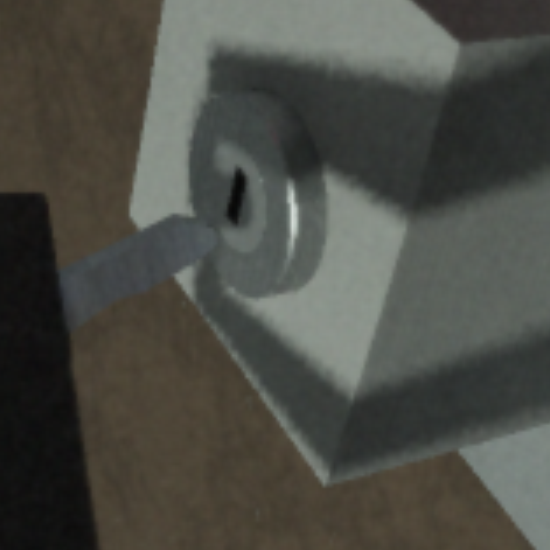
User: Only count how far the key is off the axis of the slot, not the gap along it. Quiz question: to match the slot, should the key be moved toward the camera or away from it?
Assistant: Away from it

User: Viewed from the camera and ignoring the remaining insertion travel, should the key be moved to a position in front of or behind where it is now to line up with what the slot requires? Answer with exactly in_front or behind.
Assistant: behind

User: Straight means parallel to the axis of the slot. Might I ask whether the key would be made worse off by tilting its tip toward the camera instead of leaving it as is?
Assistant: Yes

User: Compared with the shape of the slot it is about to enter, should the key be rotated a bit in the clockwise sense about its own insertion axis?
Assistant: Yes

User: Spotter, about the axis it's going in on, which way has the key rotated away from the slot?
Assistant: Counterclockwise

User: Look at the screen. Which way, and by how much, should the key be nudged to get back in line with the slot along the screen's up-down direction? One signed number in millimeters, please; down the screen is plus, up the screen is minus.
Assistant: -3.5 mm

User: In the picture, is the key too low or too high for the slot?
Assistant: It's too low in the picture.

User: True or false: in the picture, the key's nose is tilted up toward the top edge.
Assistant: True

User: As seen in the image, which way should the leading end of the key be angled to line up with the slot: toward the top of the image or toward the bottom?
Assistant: bottom
